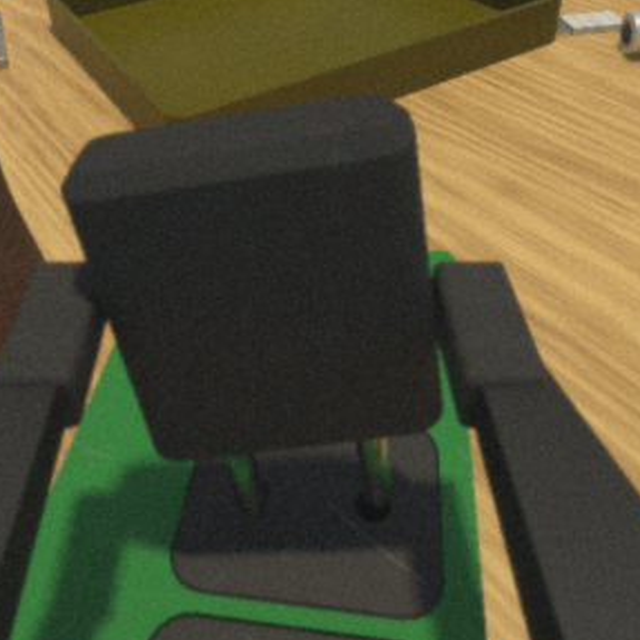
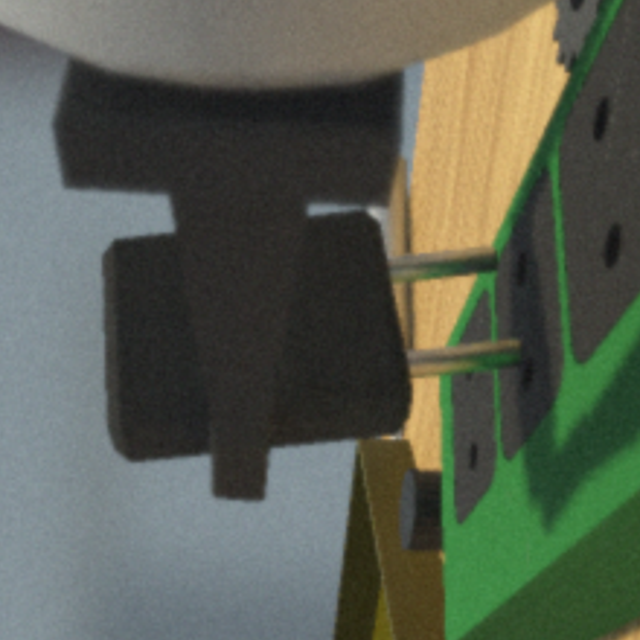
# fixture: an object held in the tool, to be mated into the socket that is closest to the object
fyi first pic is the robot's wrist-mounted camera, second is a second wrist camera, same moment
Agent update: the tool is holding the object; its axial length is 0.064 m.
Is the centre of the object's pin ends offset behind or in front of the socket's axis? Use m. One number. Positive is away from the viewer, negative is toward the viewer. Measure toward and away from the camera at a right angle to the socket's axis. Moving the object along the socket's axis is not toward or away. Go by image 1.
-0.0027

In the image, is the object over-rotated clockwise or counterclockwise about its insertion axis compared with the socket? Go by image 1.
counterclockwise

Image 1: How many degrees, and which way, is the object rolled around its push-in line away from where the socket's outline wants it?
9° counterclockwise.

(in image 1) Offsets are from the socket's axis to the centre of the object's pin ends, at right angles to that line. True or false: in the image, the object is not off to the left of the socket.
True

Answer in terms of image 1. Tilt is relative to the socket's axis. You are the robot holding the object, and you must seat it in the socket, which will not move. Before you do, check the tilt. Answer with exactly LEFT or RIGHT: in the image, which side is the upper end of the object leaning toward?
LEFT

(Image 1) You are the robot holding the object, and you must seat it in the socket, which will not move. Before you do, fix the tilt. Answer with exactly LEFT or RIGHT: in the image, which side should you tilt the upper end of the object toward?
RIGHT

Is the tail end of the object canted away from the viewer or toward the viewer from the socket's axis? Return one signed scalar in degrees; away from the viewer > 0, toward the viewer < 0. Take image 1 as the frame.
4

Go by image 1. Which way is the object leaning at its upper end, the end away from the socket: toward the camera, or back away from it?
Back away from it

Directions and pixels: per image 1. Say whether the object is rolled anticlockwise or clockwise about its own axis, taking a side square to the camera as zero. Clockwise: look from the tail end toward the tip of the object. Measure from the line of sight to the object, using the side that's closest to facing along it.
Clockwise

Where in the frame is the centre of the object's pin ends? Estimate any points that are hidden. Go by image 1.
(316, 502)

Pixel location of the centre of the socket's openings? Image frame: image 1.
(311, 498)

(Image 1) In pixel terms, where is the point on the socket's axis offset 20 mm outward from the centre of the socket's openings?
(307, 416)

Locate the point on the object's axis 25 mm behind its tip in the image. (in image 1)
(289, 383)

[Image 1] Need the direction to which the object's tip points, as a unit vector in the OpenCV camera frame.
[0.18, 0.87, 0.46]

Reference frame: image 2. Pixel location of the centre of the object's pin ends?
(507, 304)

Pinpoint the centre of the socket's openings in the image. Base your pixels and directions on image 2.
(524, 320)

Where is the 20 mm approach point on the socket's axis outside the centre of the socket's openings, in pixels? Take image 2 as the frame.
(398, 316)

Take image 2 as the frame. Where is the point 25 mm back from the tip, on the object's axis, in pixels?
(348, 322)

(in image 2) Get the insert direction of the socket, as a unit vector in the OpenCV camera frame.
[1.00, 0.04, -0.06]

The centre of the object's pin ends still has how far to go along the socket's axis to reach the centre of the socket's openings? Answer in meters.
0.0034 m

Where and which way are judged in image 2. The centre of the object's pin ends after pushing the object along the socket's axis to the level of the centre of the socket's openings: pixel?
(529, 305)

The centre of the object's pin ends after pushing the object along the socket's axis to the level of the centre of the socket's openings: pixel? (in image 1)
(317, 515)

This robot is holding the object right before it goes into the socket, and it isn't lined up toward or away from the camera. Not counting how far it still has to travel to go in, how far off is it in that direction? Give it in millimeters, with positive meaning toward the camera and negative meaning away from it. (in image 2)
+1.5 mm
